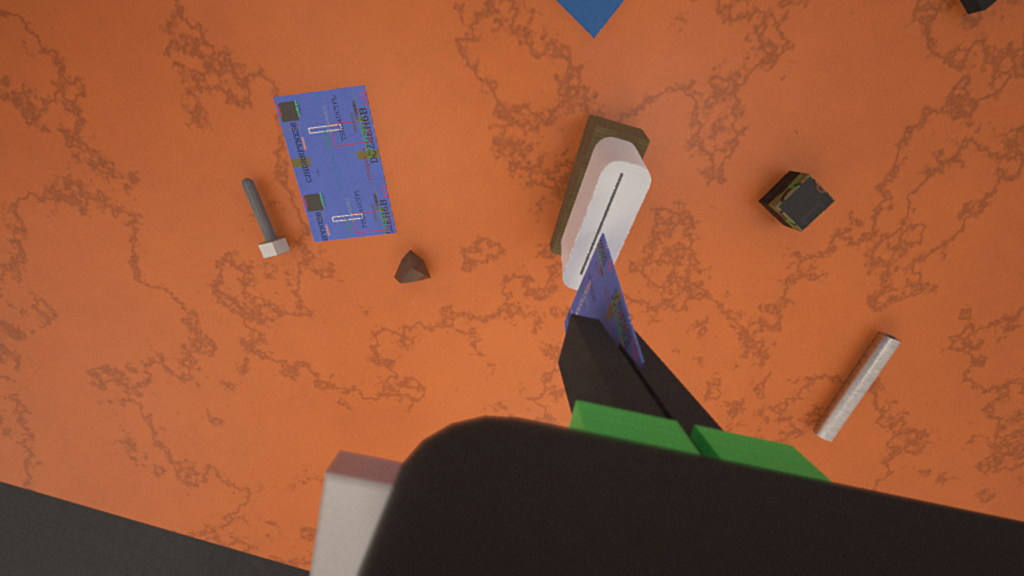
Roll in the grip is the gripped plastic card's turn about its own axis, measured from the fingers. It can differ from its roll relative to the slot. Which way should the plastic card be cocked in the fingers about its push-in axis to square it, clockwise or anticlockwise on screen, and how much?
anticlockwise, 3°
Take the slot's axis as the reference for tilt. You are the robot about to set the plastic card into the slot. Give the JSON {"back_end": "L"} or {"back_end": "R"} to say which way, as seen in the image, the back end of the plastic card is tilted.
{"back_end": "R"}
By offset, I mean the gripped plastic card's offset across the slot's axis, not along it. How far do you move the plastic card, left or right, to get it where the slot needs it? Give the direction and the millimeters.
11.7 mm right
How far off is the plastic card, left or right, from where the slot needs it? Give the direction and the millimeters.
11.7 mm left
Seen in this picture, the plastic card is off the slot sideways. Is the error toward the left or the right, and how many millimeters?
Toward the left, 11.7 mm
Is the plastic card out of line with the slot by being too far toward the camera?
No
